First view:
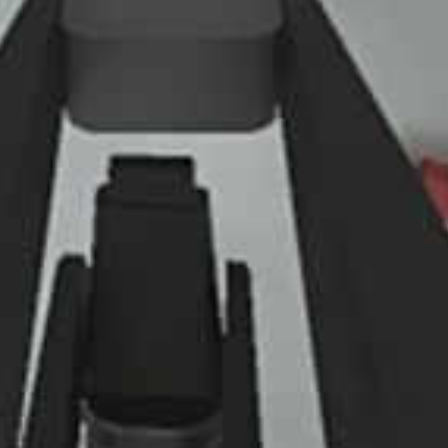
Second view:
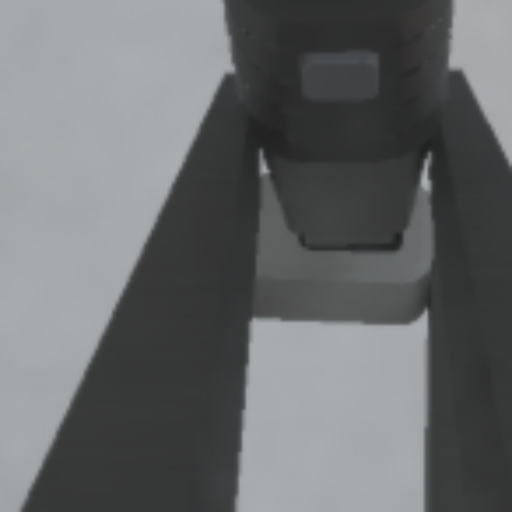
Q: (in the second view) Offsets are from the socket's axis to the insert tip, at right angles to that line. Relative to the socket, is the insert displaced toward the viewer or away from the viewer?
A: Toward the viewer
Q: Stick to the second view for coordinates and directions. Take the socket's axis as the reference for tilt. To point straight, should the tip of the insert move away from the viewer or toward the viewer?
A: toward
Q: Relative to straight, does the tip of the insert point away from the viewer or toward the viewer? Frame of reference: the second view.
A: away
